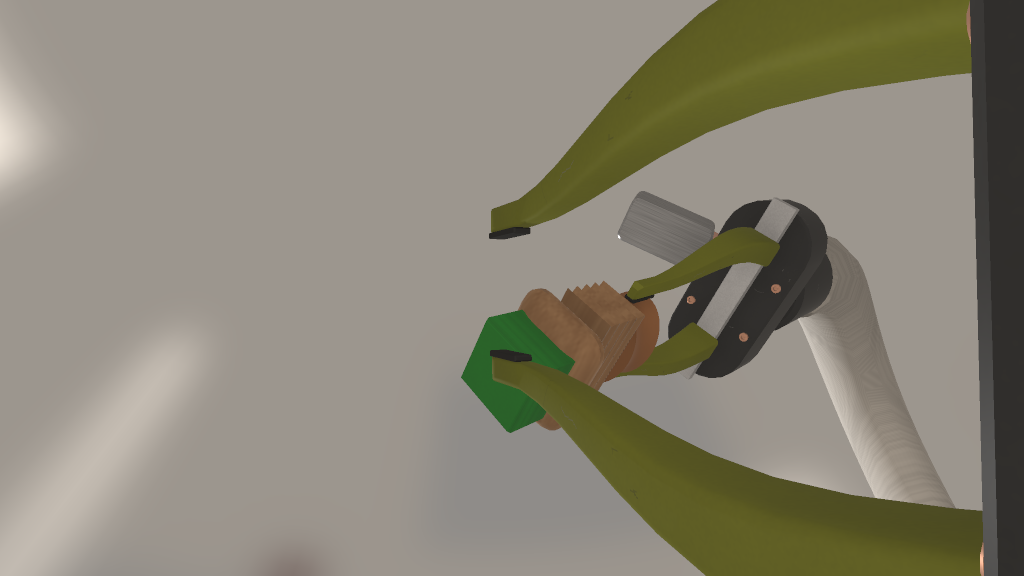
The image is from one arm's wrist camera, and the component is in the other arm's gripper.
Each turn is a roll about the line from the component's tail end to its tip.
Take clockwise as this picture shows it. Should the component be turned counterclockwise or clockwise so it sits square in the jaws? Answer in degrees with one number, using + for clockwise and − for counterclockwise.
-3

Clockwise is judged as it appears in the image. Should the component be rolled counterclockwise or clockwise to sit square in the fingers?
Counterclockwise

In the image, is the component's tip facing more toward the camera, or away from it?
Toward

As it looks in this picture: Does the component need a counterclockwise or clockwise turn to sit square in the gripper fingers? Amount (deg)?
Counterclockwise, 3 degrees
